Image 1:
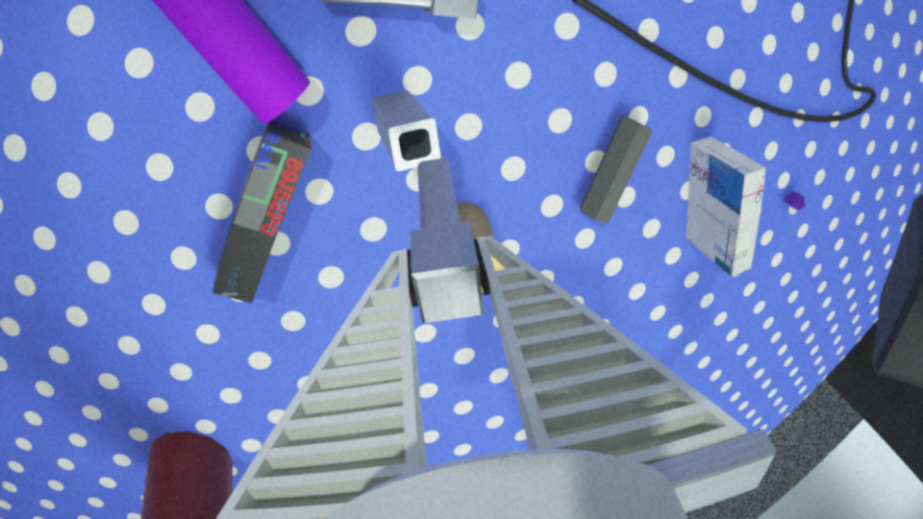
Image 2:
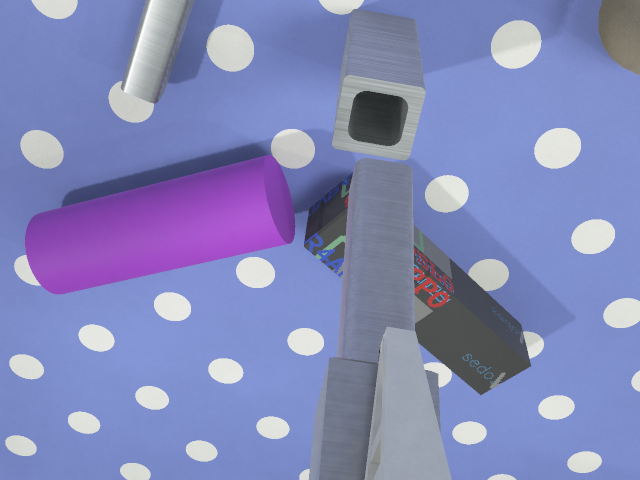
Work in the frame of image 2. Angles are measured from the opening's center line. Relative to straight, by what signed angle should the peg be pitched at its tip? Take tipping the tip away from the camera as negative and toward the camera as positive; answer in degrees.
-12°
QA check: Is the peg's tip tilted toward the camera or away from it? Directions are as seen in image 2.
The tip is tilted 12° toward the camera.
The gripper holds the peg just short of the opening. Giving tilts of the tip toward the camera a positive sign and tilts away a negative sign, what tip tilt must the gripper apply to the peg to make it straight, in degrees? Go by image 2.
-12°
